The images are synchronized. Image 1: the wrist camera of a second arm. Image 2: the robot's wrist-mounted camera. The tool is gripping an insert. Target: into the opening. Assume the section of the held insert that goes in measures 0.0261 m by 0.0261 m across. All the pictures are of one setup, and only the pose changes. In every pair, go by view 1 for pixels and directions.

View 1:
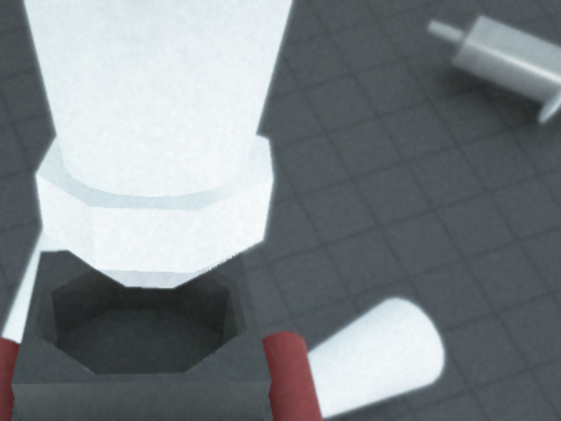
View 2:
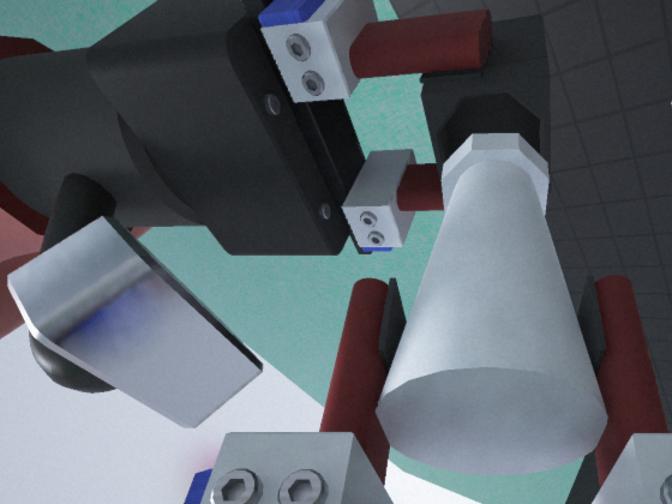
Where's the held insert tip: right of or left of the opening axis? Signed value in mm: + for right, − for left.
2.0
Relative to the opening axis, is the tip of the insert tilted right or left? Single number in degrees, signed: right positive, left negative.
0
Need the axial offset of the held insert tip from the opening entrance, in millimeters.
6.9 mm

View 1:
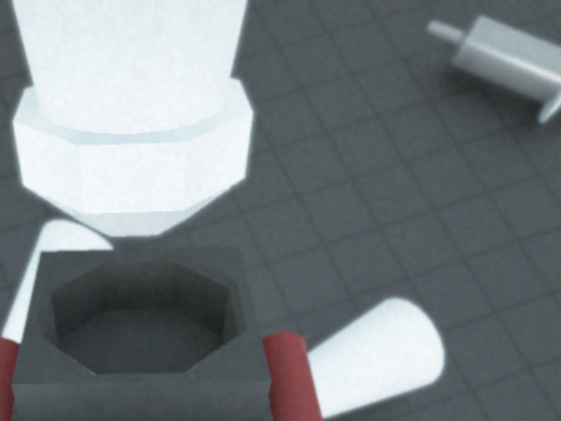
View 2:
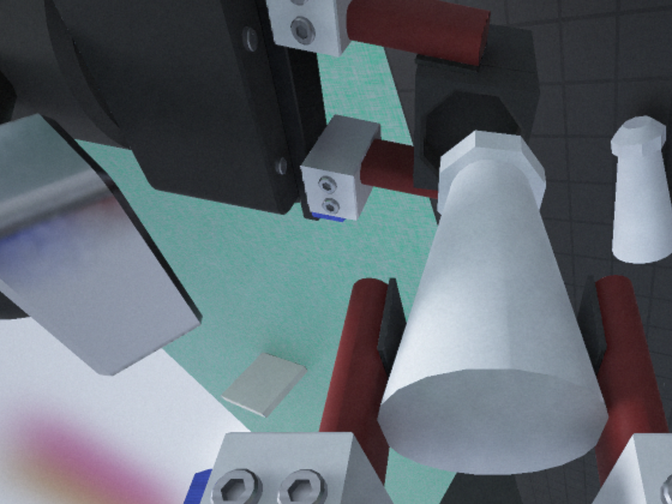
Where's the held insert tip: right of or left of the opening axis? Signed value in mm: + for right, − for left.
-0.6
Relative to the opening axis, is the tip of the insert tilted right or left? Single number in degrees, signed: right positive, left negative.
0
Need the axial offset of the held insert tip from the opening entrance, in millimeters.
11.5 mm

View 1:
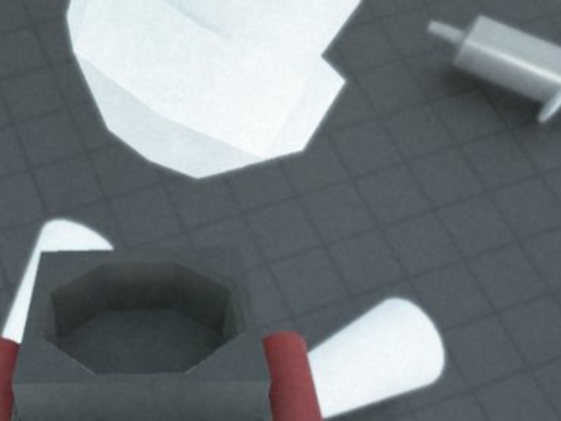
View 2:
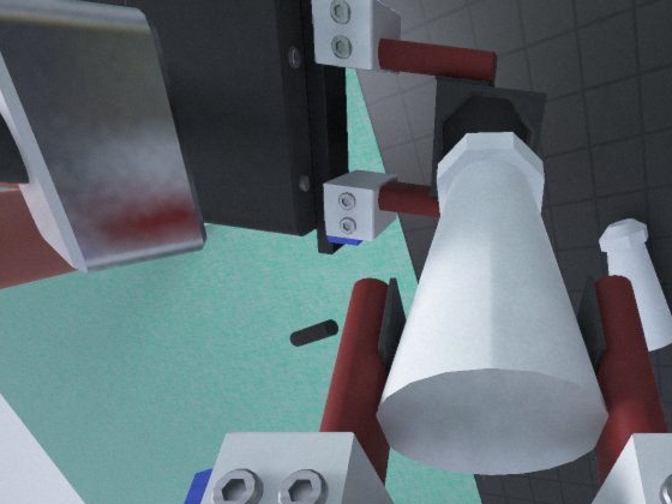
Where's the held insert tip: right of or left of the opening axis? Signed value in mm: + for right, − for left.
2.8
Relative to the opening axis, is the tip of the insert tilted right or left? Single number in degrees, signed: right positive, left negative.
-24
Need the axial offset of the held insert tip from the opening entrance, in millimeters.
21.7 mm

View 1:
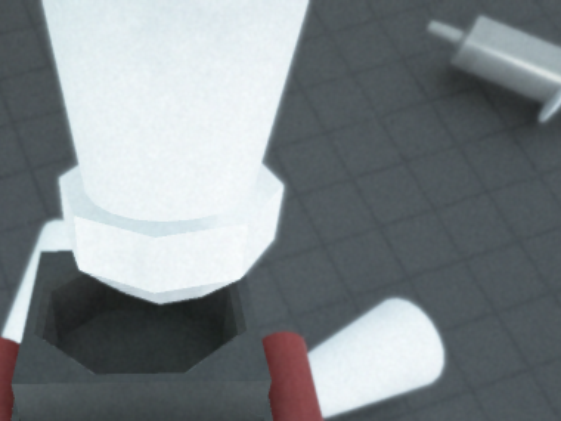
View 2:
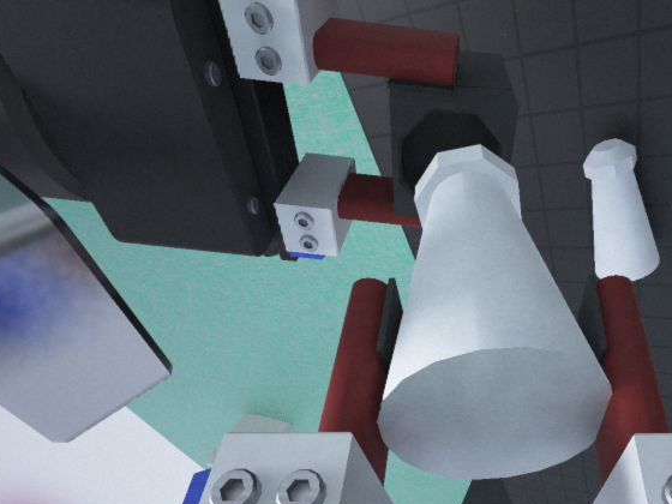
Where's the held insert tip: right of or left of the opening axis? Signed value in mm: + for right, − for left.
3.7
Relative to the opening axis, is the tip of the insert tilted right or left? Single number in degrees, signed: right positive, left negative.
0
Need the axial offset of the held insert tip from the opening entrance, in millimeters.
2.6 mm
